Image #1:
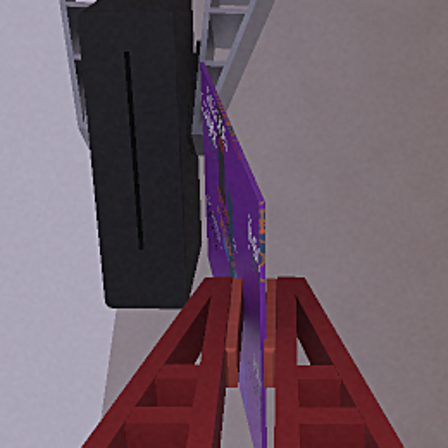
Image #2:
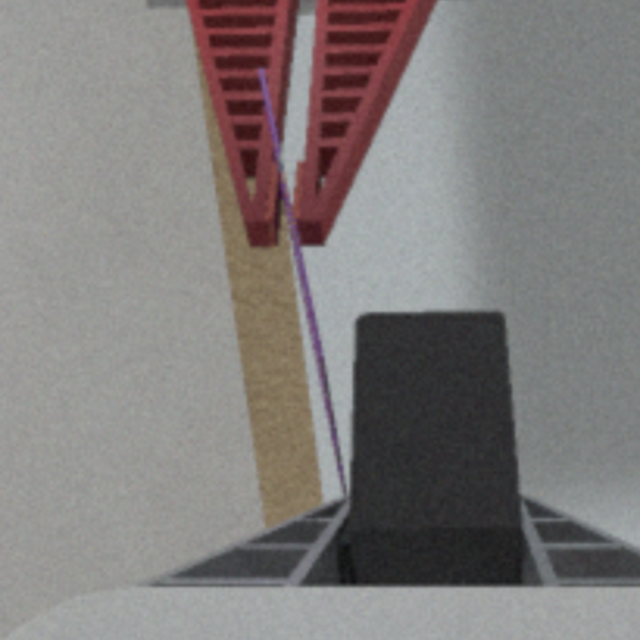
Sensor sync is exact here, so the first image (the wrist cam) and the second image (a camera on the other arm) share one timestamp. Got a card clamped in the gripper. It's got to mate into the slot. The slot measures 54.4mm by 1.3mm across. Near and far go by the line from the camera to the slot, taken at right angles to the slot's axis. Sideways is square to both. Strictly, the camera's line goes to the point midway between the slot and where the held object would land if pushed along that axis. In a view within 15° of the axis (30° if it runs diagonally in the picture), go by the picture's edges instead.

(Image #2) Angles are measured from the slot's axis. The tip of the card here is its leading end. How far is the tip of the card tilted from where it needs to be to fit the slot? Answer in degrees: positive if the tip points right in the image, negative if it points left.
+12°

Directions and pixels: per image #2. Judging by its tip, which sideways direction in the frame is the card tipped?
Right

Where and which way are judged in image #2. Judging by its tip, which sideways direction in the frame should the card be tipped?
Left

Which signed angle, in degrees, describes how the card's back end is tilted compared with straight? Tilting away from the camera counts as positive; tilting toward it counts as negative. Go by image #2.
+2°

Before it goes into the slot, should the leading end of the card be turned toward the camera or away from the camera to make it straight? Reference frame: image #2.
away

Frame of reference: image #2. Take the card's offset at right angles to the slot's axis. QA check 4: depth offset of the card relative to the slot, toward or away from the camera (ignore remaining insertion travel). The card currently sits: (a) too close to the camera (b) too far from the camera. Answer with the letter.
b

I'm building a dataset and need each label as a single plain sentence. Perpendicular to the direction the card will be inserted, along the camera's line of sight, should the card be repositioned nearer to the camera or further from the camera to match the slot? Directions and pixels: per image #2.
It should be repositioned nearer to the camera.

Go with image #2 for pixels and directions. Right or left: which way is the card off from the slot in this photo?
It's off to the left.
